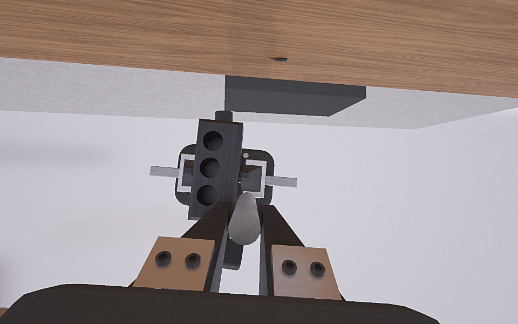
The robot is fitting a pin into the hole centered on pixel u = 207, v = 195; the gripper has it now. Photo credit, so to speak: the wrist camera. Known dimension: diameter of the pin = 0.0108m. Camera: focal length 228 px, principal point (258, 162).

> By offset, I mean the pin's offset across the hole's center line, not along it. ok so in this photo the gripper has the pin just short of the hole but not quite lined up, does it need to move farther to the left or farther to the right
farther to the left
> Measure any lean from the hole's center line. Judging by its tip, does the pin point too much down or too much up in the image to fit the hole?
up
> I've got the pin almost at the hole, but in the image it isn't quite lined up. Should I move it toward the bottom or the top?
top
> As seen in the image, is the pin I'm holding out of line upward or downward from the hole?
downward
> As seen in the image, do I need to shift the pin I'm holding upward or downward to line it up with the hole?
upward
